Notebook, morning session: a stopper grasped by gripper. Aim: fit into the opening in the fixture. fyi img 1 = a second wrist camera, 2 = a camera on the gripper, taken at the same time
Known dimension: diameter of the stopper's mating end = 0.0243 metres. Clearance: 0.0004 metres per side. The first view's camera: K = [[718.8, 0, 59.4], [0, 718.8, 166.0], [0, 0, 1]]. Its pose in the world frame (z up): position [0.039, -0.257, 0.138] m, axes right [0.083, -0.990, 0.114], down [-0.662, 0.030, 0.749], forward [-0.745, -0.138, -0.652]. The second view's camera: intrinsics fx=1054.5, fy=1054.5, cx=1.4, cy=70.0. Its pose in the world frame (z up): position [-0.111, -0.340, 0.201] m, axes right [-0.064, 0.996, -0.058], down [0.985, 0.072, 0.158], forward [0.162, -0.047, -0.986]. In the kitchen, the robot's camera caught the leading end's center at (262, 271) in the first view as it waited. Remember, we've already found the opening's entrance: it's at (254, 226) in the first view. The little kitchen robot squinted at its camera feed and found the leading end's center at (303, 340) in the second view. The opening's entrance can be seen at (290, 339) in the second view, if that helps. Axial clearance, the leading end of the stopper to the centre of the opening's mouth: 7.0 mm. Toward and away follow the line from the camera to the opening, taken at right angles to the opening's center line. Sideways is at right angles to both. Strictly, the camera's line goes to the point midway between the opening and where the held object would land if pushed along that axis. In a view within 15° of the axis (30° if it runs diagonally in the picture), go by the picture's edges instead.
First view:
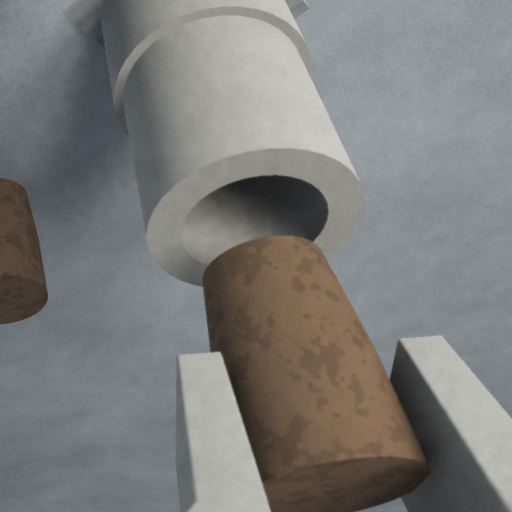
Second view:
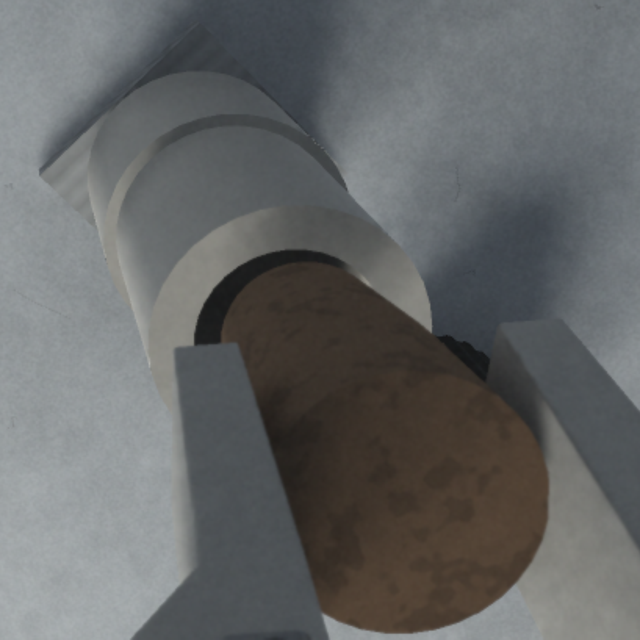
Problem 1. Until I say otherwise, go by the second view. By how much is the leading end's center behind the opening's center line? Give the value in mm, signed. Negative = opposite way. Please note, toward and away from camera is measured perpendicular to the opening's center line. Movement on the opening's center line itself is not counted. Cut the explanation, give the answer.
-3
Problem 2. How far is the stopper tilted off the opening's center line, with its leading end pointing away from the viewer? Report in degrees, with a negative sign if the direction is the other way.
4
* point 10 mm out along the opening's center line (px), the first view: (268, 273)
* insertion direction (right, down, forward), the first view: [-0.05, -0.71, 0.71]
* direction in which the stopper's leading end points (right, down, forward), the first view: [-0.08, -0.75, 0.66]
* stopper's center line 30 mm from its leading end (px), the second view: (384, 472)
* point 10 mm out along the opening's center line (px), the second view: (312, 378)
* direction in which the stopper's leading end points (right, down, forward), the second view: [0.03, -0.16, 0.99]
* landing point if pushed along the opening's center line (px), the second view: (288, 314)
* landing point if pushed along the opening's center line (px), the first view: (252, 238)
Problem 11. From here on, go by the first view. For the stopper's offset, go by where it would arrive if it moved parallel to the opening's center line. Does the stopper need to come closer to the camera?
Yes.
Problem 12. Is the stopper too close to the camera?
No.
